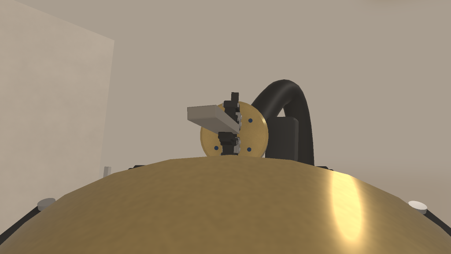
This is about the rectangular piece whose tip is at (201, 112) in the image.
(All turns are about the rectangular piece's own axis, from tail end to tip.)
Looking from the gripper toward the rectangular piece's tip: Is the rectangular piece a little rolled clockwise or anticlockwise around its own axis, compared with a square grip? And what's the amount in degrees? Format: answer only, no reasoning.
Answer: 5° clockwise
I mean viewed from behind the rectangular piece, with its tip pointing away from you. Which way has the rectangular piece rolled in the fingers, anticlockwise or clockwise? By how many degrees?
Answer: 5° clockwise
